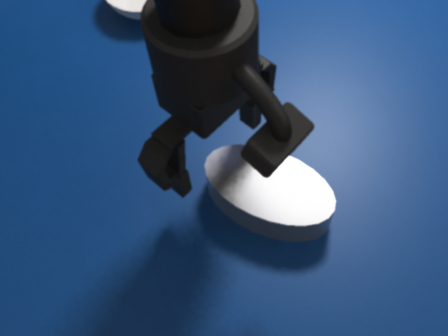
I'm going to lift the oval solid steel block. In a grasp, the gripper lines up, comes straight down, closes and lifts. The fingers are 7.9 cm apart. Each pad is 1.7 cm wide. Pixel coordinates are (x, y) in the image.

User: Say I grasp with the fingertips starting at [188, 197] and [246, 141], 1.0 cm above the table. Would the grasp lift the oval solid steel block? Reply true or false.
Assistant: false
